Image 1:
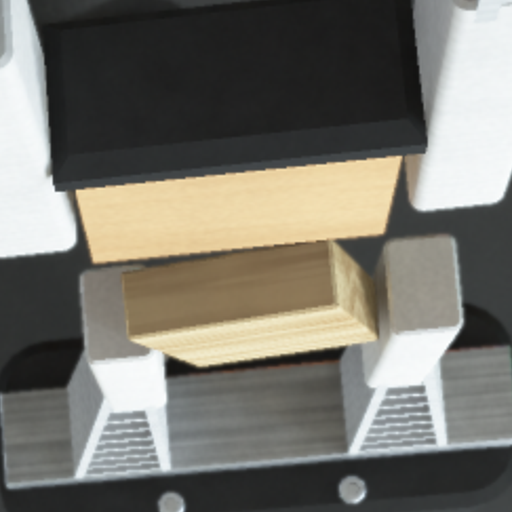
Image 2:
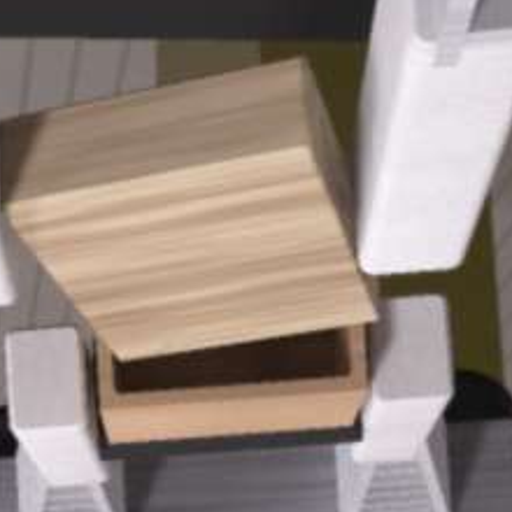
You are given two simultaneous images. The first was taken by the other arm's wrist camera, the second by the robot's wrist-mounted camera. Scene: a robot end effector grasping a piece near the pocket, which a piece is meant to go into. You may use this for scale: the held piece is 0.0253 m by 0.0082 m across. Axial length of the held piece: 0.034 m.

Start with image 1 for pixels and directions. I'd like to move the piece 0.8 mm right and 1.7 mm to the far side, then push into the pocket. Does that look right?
No. Tilt the piece's tail end 13 degrees left and 11 degrees to the near side, pivoting on its leading end. Then make that move, and push it straight in.

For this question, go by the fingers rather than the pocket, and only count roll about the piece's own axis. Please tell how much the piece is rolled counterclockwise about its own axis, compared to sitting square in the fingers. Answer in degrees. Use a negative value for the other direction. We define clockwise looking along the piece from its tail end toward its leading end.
-1

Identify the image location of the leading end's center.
(226,289)

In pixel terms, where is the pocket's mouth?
(232,192)

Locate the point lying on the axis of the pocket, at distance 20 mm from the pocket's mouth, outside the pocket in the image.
(233,262)

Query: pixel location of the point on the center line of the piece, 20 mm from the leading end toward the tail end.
(263,311)

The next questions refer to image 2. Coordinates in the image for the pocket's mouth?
(229,345)

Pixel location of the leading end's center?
(245,302)

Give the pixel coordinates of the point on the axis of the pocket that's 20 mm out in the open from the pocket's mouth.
(233,297)

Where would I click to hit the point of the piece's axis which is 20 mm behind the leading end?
(191,210)

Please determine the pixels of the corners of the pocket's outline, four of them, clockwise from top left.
(109,315), (346,296), (352,376), (113,394)

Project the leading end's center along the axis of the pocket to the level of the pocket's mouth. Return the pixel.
(239,360)

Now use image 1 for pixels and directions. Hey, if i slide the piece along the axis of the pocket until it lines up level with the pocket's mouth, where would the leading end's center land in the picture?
(224,208)

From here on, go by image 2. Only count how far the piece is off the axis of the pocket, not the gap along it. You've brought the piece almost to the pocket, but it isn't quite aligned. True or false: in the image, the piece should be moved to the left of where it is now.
True

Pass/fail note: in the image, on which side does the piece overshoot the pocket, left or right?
Right

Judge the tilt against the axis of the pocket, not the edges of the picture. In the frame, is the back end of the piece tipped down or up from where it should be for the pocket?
up

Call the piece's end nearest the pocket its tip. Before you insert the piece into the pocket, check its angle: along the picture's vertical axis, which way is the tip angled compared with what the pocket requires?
Down
